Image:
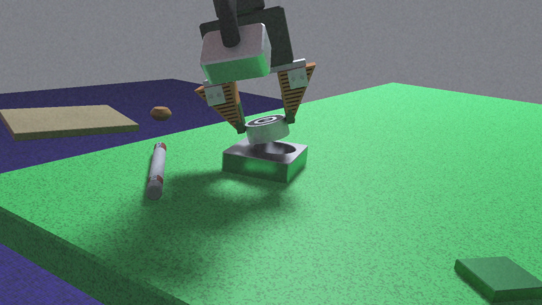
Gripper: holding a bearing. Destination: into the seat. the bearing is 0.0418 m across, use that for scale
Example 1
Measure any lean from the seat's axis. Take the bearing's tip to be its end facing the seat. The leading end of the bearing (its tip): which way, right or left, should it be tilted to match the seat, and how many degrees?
Left, 17°
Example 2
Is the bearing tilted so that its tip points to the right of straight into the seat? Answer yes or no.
yes
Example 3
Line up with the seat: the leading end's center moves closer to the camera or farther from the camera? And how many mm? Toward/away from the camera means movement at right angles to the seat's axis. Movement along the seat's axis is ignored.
Hard to tell from this view: somewhere between 8.0 mm closer and 7.0 mm farther. A closer look or another angle would help.
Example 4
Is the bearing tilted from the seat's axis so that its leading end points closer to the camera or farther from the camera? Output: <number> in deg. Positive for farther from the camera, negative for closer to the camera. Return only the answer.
0
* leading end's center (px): (269, 137)
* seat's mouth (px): (274, 147)
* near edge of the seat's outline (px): (274, 153)
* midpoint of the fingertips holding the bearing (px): (266, 126)
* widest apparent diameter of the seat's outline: 42 px
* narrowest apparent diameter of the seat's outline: 12 px
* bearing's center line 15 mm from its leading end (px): (265, 122)
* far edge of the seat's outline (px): (275, 141)
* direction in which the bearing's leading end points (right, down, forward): [0.21, 0.94, 0.27]
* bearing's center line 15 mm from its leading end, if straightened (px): (270, 122)
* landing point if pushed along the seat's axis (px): (268, 146)
